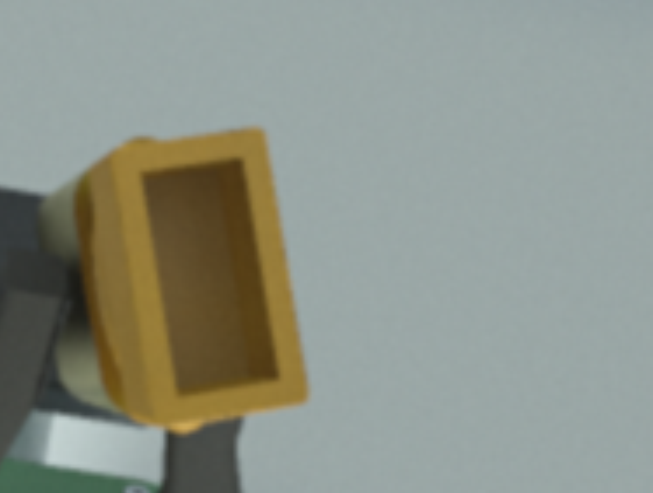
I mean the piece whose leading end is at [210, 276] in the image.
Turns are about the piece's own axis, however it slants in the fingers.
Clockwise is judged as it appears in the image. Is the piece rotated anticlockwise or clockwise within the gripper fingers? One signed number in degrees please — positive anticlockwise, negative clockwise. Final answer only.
+19
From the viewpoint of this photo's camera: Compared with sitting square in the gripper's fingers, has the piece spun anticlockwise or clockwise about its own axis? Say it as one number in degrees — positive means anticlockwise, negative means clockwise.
+19
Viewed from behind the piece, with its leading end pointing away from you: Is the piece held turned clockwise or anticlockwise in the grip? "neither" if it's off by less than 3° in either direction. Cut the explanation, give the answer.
clockwise
